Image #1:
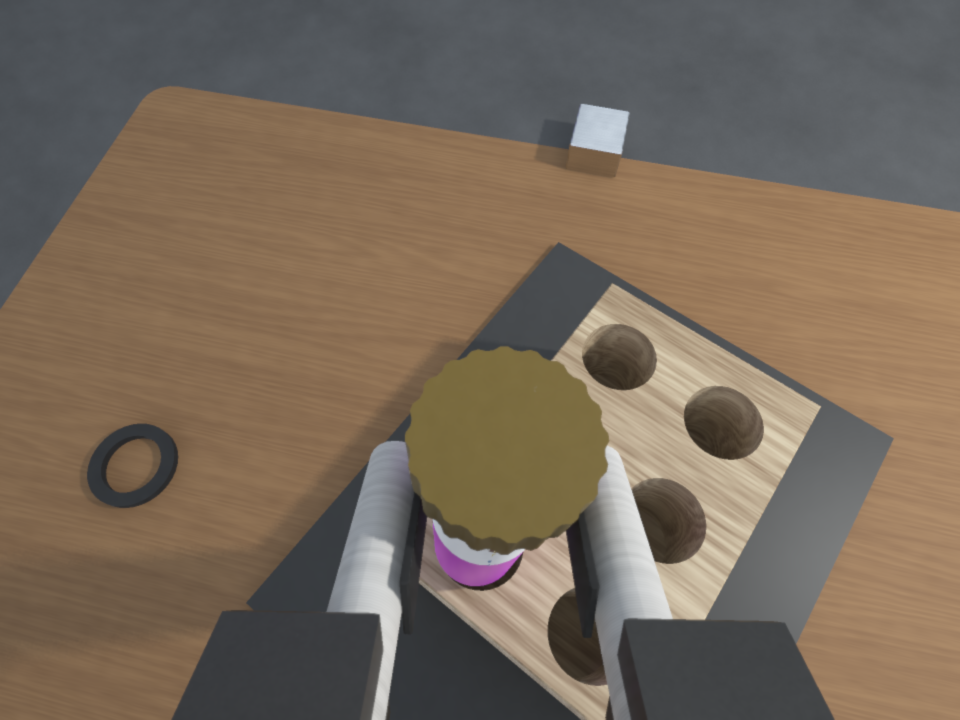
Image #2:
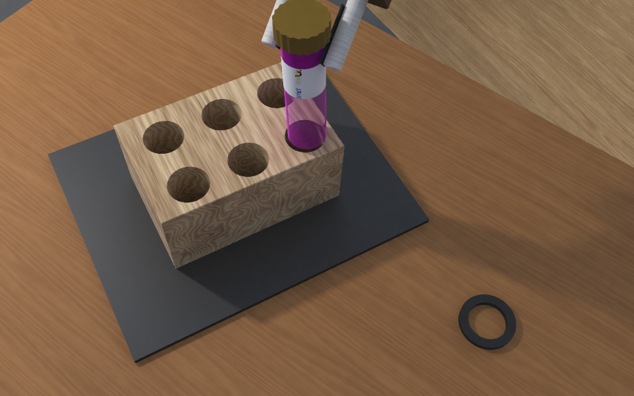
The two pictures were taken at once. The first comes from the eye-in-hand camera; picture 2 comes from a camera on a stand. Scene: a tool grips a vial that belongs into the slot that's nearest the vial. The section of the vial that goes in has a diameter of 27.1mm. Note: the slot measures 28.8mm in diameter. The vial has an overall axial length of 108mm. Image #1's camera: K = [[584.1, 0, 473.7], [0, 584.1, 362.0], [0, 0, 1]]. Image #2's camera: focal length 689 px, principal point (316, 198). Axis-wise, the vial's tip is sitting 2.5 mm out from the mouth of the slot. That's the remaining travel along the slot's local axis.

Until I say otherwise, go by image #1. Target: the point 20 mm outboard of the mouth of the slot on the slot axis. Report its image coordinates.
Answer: (480, 534)
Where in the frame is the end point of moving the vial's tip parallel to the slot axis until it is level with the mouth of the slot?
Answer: (475, 543)
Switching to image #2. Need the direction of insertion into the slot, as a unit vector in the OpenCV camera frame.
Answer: [-0.03, 0.53, 0.85]
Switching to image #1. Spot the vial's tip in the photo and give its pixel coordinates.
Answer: (475, 542)
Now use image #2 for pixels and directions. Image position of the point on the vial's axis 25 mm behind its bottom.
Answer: (306, 111)
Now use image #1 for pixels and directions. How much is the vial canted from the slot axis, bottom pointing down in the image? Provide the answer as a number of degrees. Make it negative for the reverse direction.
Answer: 0
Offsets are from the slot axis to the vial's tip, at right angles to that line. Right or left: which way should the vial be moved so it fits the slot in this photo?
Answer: right
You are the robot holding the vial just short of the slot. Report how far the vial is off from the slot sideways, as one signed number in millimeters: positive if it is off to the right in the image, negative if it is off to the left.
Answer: -2 mm
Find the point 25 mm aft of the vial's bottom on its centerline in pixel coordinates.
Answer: (479, 528)
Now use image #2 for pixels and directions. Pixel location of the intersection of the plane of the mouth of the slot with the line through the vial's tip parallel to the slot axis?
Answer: (307, 137)
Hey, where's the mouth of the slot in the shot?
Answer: (305, 135)
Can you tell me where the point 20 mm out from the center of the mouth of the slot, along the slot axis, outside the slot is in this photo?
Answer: (305, 118)
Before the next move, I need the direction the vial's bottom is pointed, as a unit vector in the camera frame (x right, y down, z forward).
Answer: [0.02, 0.54, 0.84]
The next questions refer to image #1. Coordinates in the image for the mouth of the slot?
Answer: (480, 544)
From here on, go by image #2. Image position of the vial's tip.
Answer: (307, 134)
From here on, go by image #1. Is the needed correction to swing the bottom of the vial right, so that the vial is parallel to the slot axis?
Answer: Yes
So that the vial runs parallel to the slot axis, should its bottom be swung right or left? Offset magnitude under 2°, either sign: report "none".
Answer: Right
